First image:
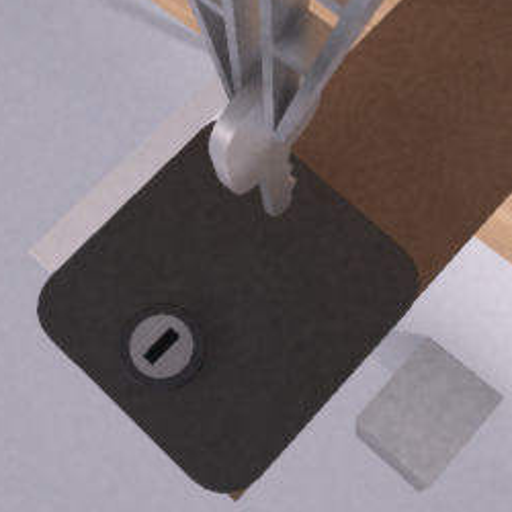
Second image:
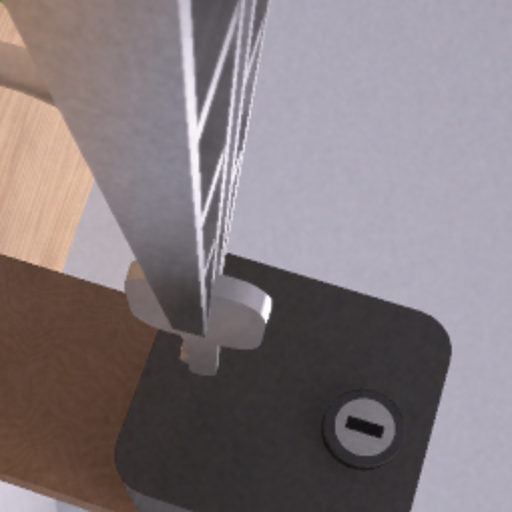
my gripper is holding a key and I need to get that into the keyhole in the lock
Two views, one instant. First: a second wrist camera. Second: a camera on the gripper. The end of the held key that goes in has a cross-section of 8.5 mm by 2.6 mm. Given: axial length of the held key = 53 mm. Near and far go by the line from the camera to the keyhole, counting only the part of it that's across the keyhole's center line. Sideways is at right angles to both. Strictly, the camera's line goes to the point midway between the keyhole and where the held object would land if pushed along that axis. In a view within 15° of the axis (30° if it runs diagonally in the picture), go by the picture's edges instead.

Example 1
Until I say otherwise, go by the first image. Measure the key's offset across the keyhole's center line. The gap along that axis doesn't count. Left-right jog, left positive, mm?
28 mm

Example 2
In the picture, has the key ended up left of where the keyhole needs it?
No

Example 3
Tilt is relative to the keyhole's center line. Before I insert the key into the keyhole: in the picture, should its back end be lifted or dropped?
Dropped

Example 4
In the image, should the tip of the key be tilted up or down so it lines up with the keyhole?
up

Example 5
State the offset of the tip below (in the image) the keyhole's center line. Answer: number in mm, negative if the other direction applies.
-32

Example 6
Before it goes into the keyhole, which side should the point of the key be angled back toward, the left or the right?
It should be angled back toward the left.

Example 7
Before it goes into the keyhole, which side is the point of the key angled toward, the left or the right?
It's angled toward the right.
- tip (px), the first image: (282, 204)
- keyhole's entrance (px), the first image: (161, 346)
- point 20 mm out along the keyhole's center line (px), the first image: (147, 333)
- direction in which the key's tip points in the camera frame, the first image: [0.08, 0.28, 0.96]
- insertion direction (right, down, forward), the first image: [0.00, 0.24, 0.97]
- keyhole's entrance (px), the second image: (364, 427)
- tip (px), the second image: (199, 368)
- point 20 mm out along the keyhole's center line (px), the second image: (387, 401)
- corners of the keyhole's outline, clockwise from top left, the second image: (348, 415), (385, 426), (381, 439), (344, 427)
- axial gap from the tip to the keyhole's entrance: 7 mm
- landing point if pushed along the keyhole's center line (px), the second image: (199, 379)
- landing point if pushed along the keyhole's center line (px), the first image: (281, 214)

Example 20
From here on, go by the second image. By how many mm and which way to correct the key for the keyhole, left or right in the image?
42 mm right
